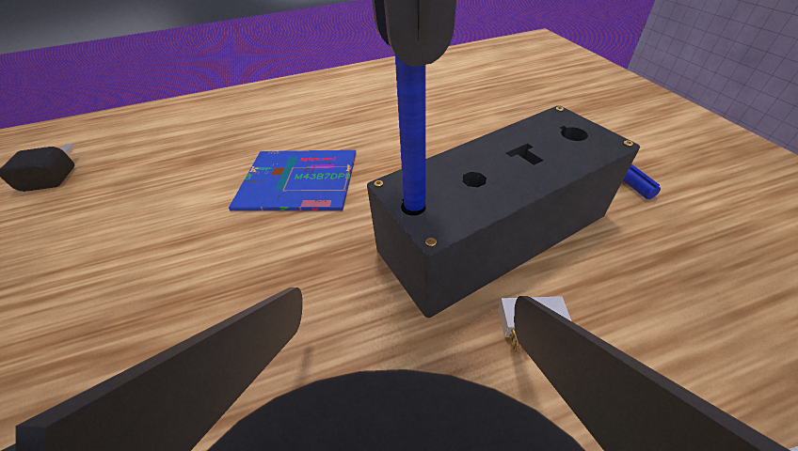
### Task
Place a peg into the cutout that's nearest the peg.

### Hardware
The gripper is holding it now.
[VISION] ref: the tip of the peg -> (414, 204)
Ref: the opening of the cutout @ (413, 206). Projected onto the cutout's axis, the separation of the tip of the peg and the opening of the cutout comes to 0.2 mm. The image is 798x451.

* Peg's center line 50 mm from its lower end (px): (411, 110)
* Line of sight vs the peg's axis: 47°
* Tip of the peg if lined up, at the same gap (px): (413, 206)
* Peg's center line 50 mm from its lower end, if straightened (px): (411, 110)
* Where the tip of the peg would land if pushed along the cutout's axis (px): (414, 204)

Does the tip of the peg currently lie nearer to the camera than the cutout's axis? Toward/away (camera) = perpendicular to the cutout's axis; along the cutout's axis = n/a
No

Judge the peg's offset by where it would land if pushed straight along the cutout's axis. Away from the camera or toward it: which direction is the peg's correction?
Toward the camera.

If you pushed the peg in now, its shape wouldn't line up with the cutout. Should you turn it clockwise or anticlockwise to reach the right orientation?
Turn it anticlockwise.

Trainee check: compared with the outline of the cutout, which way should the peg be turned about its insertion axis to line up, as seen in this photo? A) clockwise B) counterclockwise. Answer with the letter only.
B
